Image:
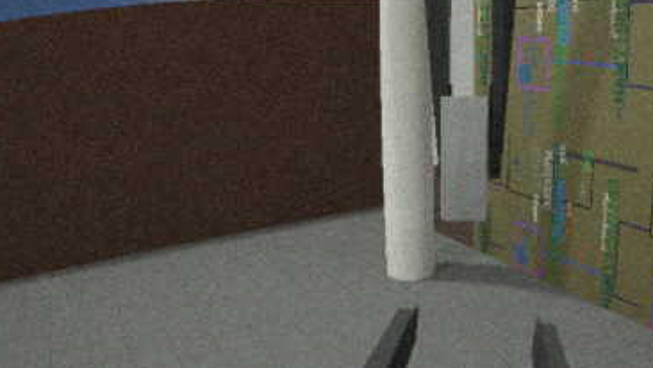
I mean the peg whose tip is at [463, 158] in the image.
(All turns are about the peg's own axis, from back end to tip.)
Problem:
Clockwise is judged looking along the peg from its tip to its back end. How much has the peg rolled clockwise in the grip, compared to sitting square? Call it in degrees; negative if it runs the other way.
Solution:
0
